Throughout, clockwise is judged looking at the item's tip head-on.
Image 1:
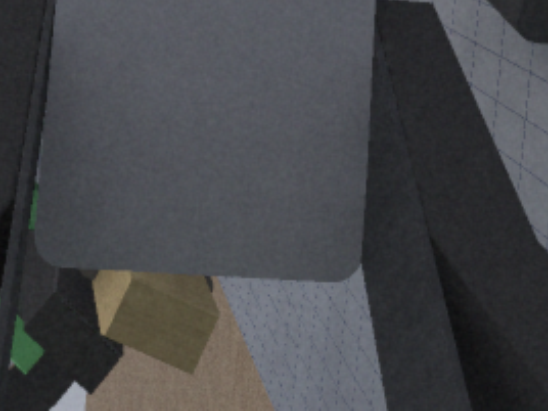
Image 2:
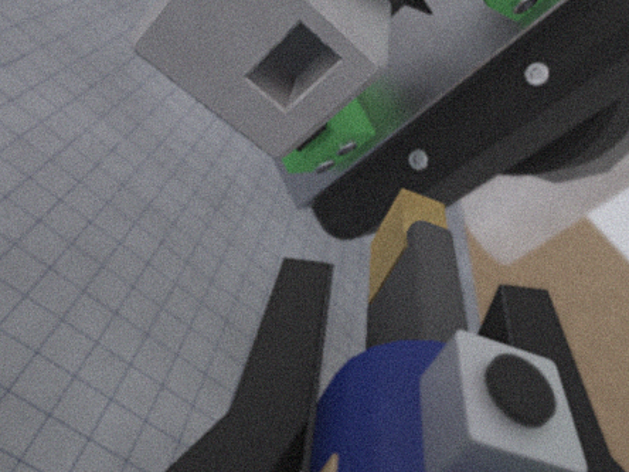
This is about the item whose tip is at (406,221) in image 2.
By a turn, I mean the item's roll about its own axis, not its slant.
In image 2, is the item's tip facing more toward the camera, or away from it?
away
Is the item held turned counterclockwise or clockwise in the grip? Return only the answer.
counterclockwise
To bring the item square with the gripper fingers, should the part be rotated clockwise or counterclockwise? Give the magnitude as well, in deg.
16 degrees clockwise
